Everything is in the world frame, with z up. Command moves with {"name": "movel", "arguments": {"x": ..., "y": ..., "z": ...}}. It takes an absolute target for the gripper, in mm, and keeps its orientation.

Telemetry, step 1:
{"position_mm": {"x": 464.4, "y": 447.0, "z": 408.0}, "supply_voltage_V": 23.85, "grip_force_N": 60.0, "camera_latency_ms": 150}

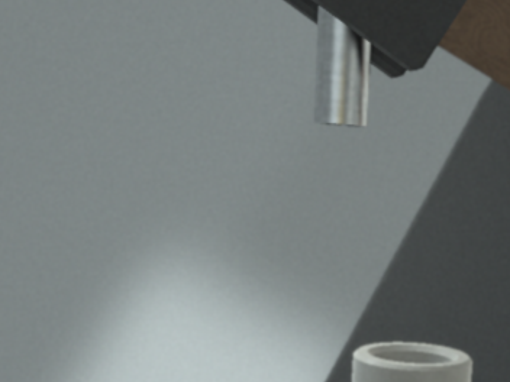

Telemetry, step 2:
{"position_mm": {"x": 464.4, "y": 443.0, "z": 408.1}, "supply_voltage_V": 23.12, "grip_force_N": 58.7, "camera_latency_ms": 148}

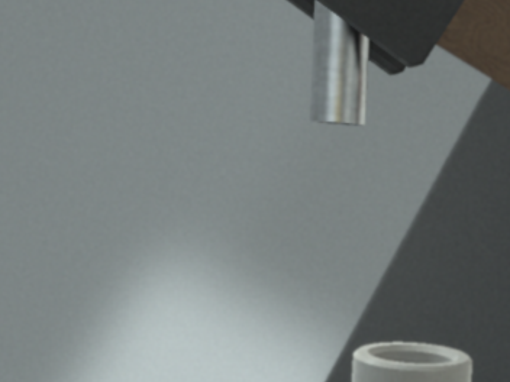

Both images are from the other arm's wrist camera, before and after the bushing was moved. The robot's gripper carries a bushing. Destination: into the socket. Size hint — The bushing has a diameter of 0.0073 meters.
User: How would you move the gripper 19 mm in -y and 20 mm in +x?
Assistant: {"name": "movel", "arguments": {"x": 484.4, "y": 424.0, "z": 408.1}}

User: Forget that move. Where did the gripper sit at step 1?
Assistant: {"x": 464.4, "y": 447.0, "z": 408.0}
